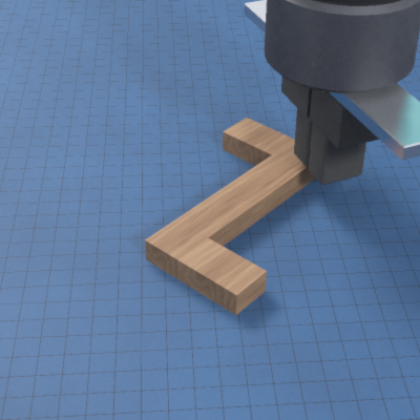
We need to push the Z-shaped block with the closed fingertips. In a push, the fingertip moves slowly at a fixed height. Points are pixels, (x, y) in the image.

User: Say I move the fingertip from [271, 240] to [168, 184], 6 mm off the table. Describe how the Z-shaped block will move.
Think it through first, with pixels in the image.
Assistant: In the image, it goes mostly left.
The center of mass is at [242, 203].
The push's line passes below the center of mass.
Pushing left, below the center of mass, turns it clockwise.
Answer: It slides, and turns clockwise by about 40° (seen from above).
